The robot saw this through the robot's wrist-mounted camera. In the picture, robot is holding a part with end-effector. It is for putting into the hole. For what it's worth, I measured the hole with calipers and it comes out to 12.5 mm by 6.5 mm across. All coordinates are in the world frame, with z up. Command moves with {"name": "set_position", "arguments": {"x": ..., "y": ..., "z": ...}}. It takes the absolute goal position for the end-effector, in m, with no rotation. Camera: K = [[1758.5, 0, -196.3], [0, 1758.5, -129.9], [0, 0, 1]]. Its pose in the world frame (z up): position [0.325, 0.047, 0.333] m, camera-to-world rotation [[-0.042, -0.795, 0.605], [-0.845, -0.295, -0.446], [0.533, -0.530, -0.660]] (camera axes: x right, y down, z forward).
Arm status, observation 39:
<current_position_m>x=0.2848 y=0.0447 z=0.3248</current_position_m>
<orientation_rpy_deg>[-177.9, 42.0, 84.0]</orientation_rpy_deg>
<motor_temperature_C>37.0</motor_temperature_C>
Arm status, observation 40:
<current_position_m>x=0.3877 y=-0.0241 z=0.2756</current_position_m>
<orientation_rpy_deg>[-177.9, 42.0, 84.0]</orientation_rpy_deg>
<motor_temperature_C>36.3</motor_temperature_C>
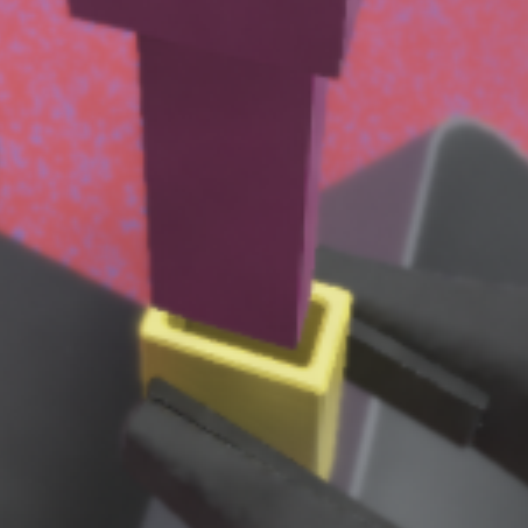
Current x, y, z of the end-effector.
x=0.3877 y=-0.0241 z=0.2756
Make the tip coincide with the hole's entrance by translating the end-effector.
{"name": "set_position", "arguments": {"x": 0.3912, "y": -0.0334, "z": 0.2684}}
